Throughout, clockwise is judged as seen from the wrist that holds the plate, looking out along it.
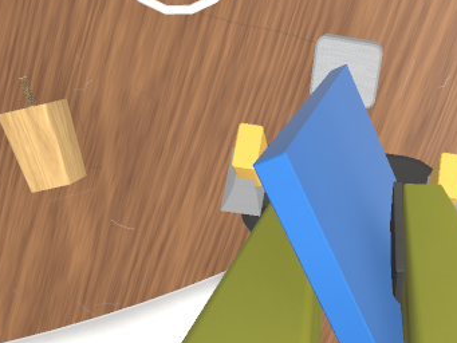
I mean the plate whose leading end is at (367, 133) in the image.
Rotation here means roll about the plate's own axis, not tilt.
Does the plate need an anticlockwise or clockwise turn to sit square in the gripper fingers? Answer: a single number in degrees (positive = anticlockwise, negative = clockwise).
-24
